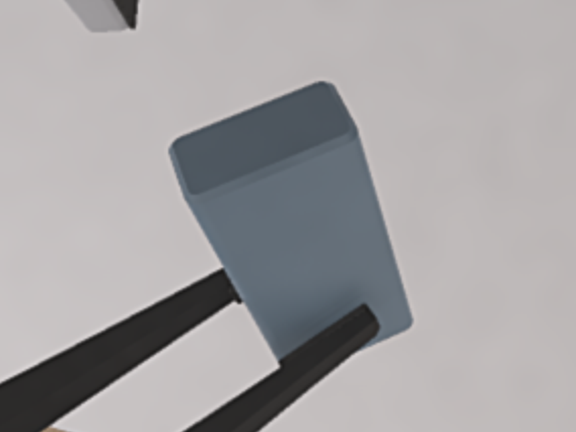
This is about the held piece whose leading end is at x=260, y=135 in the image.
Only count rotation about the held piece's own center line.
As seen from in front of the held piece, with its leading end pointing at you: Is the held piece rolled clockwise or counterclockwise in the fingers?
Clockwise
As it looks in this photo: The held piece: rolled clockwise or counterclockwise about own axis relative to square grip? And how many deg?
Clockwise, 11°
